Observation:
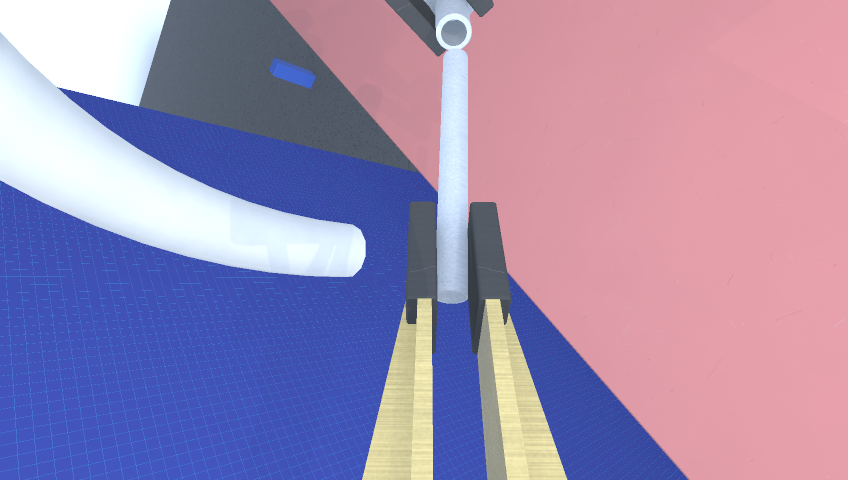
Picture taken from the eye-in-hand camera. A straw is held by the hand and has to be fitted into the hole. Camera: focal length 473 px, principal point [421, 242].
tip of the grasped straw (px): [455, 58]
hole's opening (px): [453, 32]
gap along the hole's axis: 15.1 mm

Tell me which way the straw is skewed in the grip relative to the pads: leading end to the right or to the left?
right
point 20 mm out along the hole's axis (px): [456, 52]

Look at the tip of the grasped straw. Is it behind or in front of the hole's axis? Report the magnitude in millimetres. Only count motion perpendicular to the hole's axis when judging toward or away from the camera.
4.4 mm behind

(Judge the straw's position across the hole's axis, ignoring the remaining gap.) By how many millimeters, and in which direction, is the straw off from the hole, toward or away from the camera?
4.4 mm away from the camera
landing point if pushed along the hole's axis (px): [454, 44]

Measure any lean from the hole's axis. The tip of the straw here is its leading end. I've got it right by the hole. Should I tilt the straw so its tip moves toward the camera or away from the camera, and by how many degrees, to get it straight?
Tip away from the camera, 17°

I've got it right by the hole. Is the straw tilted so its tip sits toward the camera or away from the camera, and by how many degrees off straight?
Tip toward the camera, 17°

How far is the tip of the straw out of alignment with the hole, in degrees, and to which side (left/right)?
5 degrees, right

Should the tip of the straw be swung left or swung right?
It should be swung left.
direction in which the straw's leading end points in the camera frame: [0.05, -0.87, 0.49]
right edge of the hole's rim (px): [466, 30]
